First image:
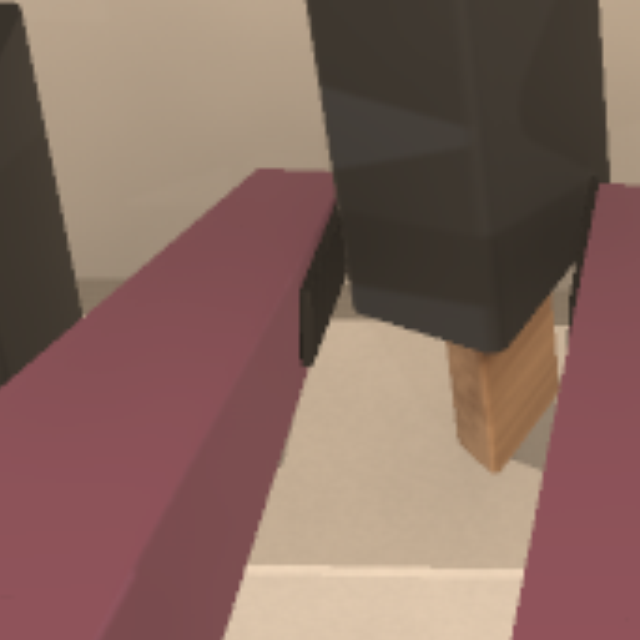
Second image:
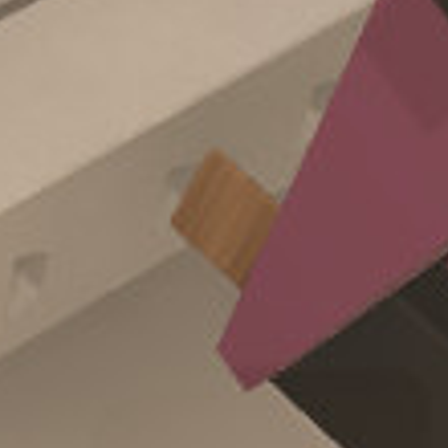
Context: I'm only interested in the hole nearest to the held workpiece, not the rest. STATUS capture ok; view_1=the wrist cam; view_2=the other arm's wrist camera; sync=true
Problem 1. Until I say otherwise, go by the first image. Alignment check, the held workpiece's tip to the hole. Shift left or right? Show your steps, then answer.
Tip at (503, 424), hole at (538, 424)
Gap along the axis ≈ 0.8 mm
Pushed straight in, it lands at (504, 431)
Its miss has a component of 34.2 px left
Scale that way ≈ 12.46 px/mm
Offset = 34.2 / 12.46 = 2.7 mm
Answer: Right

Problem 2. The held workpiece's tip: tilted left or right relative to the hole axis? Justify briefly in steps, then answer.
Tip at (503, 424)
30 mm back along its center line: (472, 131)
If it were straight, that would be at (488, 133)
The difference has a component of 15.6 px left
At about 13.89 px/mm, that's 15.6 / 13.89 = 1.1 mm
Its back end leans asin(1.1 / 30) = 2° that way, so its tip points right
Answer: Right

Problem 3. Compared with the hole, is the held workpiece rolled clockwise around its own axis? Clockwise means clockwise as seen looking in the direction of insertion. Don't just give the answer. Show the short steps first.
Across its tip, its midline runs from (478, 416) to (529, 433)
Matched to the hole, that would run from (474, 425) to (532, 424)
So it's rolled about 24° clockwise
Answer: Yes

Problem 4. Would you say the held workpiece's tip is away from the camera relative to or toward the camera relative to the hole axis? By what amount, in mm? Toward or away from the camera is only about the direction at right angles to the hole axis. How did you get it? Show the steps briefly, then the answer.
The first image: tip at (503, 424), hole at (538, 424)
The second image: tip at (200, 183), hole at (177, 194)
Let g be the gap along the axis, d the offset away from the first image's camera, and s the offset to the right in the first image
s ≈ -2.7 mm
In the first image it looks 0.2 mm out along the axis: 0.7 g + 0.71 d + 0.01 s = 0.2
In the second image it looks 1.1 mm out along the axis: 0.91 g + 0.36 d - 0.2 s = 1.1
Solving: g = 0.8 mm, d = -0.5 mm
Answer: Toward, 0.5 mm

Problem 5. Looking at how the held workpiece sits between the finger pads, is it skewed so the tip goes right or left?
Right

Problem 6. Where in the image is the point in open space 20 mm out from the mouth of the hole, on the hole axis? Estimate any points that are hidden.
(530, 238)

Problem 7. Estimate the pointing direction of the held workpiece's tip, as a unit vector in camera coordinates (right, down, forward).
[-0.02, 0.80, 0.59]

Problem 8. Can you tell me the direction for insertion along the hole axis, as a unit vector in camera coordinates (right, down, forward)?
[-0.06, 0.80, 0.60]

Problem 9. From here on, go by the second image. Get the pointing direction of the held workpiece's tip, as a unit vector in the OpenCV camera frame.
[-0.64, -0.69, 0.33]

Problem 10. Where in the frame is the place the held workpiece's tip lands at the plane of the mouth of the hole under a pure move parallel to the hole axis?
(196, 178)

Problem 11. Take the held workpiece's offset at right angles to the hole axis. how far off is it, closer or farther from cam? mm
farther, 0.9 mm

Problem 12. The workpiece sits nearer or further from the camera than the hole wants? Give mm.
Further, 0.9 mm.
